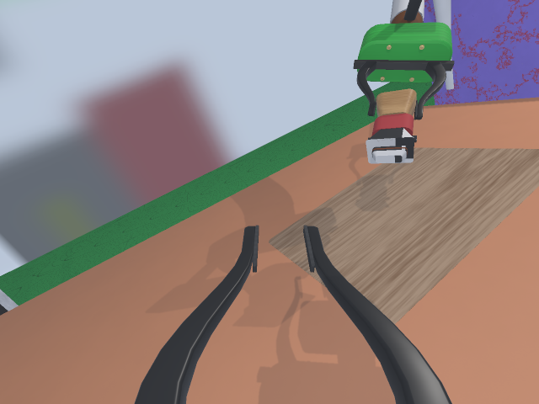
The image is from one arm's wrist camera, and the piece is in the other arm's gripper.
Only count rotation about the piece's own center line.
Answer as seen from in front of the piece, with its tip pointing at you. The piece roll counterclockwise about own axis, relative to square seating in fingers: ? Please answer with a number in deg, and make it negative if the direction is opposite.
+13
